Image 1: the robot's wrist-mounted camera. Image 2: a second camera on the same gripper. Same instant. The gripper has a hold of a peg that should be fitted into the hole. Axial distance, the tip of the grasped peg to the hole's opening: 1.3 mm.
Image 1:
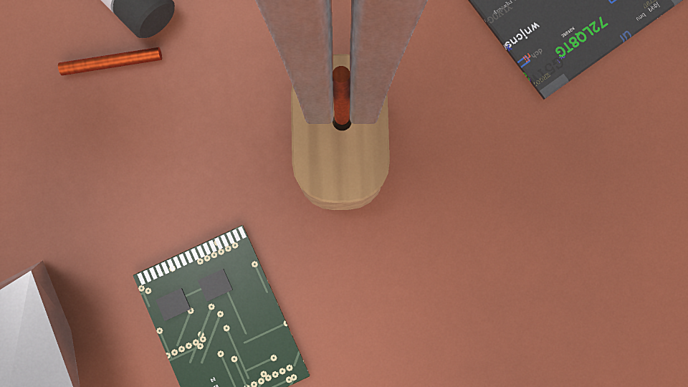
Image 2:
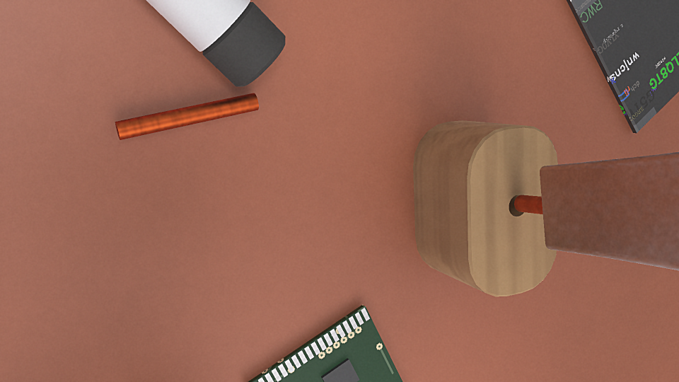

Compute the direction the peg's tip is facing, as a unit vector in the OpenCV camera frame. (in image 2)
[-0.39, -0.05, 0.92]
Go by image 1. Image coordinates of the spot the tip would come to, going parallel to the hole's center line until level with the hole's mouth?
(341, 118)
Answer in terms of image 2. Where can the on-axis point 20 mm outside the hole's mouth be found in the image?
(577, 220)
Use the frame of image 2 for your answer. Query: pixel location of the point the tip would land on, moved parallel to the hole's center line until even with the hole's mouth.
(517, 202)
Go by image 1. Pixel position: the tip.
(341, 117)
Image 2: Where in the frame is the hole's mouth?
(517, 205)
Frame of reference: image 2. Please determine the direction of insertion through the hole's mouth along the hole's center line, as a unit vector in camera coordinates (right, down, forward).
[-0.40, -0.14, 0.91]
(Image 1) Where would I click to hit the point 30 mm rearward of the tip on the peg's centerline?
(341, 77)
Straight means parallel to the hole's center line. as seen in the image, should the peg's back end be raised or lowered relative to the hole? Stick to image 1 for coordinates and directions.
it should be lowered.
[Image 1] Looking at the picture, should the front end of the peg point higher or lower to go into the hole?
higher
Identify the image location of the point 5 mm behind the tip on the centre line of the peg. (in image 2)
(534, 204)
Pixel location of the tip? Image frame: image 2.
(521, 203)
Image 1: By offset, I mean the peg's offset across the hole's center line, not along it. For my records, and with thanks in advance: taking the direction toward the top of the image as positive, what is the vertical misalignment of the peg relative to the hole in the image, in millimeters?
+0.8 mm
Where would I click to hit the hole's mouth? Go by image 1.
(342, 121)
